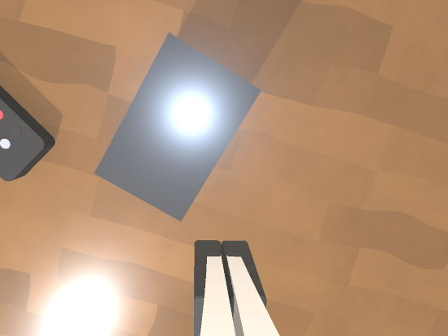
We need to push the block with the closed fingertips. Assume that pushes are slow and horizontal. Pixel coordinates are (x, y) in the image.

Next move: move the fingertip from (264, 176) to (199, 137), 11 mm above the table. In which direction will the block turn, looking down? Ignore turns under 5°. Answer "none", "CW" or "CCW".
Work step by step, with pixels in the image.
In the image, it goes mostly left.
The center of mass is at (178, 129).
The push's line passes through the center of mass.
Pushing left, through the center of mass, slides it with almost no turn.
Answer: none
